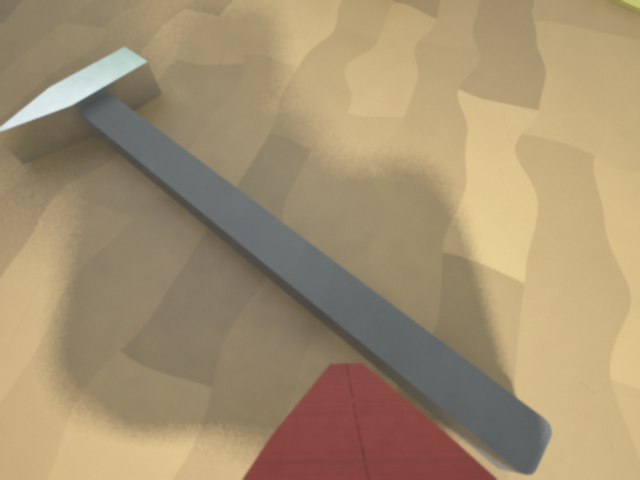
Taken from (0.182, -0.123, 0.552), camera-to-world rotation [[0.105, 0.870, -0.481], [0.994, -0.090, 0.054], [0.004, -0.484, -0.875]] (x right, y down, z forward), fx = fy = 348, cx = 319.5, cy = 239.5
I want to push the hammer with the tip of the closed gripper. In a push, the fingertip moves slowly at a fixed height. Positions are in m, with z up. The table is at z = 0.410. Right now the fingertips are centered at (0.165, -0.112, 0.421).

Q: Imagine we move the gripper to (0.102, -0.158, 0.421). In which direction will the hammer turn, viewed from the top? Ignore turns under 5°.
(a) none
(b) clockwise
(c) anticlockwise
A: a

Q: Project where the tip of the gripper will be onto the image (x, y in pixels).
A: (221, 234)
